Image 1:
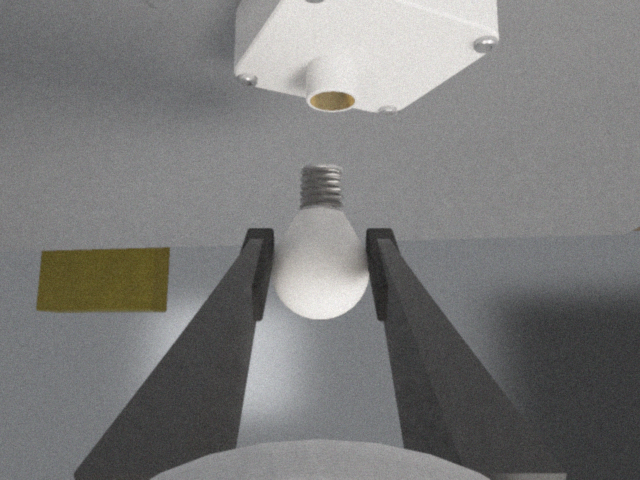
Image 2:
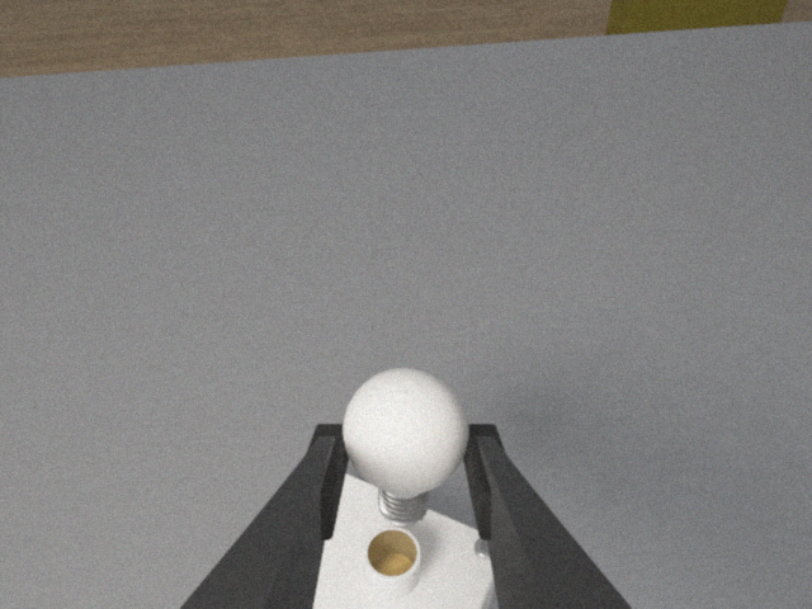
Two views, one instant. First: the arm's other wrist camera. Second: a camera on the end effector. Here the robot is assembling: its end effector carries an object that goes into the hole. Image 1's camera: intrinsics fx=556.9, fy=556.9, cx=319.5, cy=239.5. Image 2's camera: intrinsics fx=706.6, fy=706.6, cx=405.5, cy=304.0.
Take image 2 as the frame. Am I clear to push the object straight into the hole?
No. Shift the object 3 mm left and 2 mm toward the camera. Then slide it straight in.
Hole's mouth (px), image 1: x=332, y=101
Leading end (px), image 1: x=322, y=169
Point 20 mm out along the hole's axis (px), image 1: x=332, y=161
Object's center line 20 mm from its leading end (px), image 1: x=320, y=231
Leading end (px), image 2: x=403, y=505
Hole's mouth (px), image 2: x=392, y=552
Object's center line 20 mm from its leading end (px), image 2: x=405, y=459
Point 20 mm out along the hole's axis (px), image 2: x=391, y=515
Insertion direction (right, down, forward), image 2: [-0.01, 0.73, 0.68]
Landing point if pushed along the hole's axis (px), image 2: x=403, y=545
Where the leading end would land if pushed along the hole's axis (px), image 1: x=322, y=104
